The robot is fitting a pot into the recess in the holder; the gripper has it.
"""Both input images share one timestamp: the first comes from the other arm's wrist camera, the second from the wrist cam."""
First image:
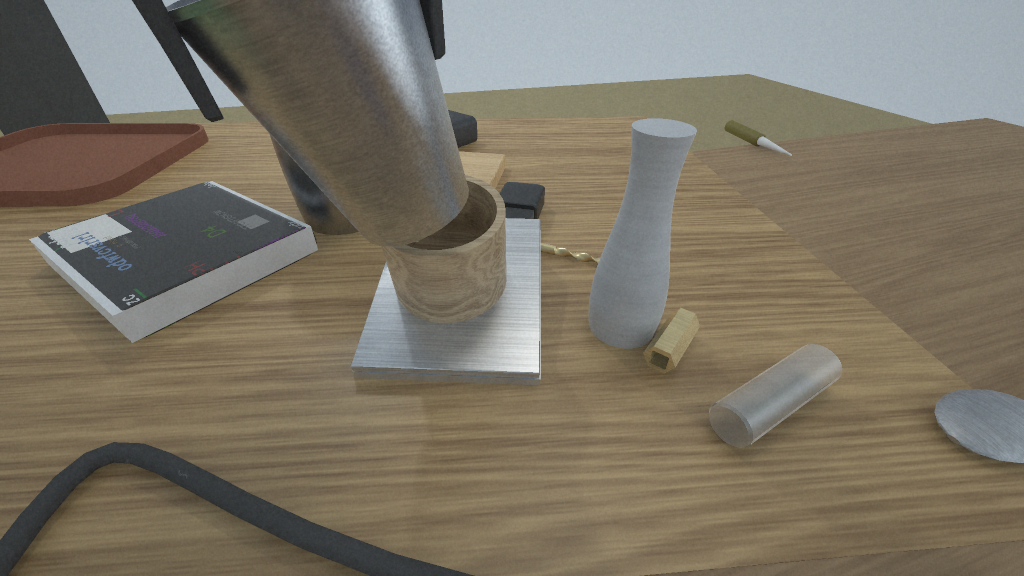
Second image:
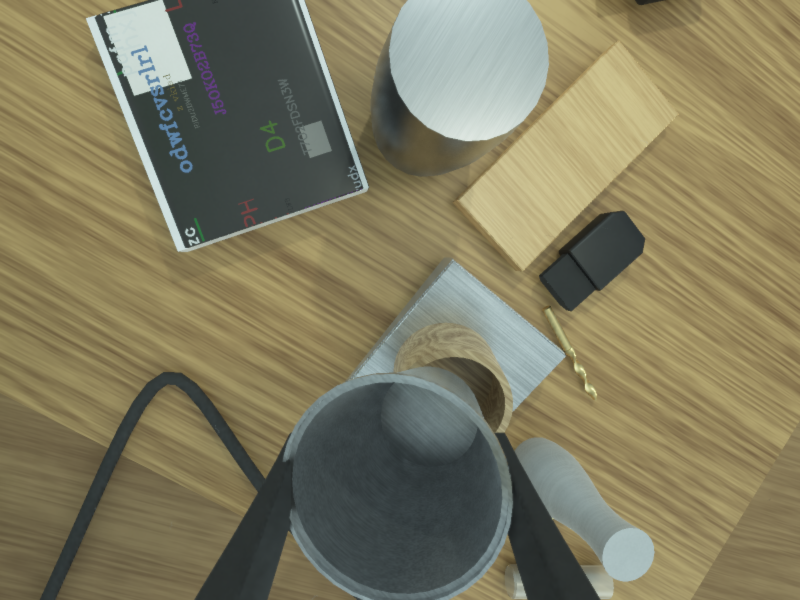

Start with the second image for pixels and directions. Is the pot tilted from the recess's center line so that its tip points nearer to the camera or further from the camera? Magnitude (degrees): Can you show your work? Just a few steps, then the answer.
Tip at [428, 417]
50 mm back along its center line: [406, 461]
If it were straight, that would be at [438, 494]
The difference has a component of 33.8 px nearer to the camera
At about 2.99 px/mm, that's 33.8 / 2.99 = 11.3 mm
Its back end leans asin(11.3 / 50) = 13° that way, so its tip points further from the camera
So: 13° further
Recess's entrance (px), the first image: [440, 210]
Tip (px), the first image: [414, 207]
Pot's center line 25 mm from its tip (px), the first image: [380, 143]
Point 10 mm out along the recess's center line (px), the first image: [436, 188]
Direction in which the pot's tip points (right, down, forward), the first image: [0.27, 0.66, 0.70]
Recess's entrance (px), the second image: [452, 406]
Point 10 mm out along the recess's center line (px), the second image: [455, 417]
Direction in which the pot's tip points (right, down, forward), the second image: [0.19, -0.04, 0.98]
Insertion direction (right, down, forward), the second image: [0.00, -0.23, 0.97]
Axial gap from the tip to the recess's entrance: 7.3 mm
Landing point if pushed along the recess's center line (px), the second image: [427, 409]
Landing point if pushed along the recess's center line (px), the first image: [418, 223]
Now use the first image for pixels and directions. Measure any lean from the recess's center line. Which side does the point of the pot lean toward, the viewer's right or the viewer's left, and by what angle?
The viewer's right, 15°
